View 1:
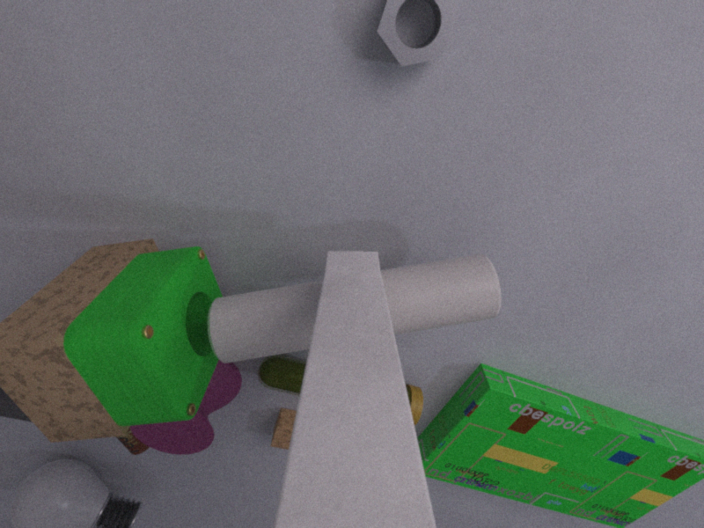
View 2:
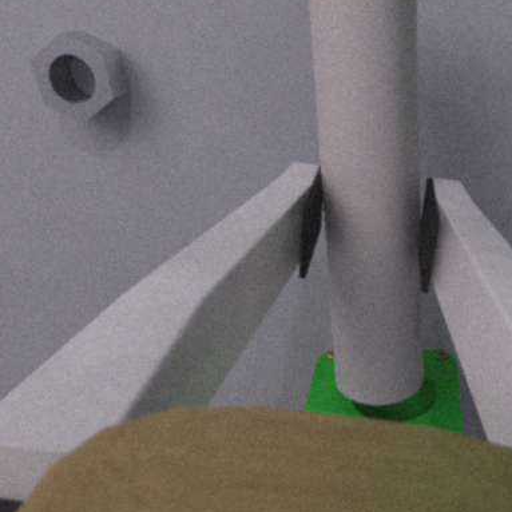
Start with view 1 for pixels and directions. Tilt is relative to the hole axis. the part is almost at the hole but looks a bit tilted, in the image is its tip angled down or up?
its tip is angled down.

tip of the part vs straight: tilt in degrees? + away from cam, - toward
-4°

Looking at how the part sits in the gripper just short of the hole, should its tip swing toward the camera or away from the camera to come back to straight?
Its tip should swing 4° away from the camera.

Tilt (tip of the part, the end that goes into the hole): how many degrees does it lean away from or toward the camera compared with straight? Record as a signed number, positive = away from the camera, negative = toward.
-4°

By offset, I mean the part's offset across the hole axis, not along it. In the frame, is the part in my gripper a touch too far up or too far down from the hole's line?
down

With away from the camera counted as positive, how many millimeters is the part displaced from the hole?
-11.0 mm
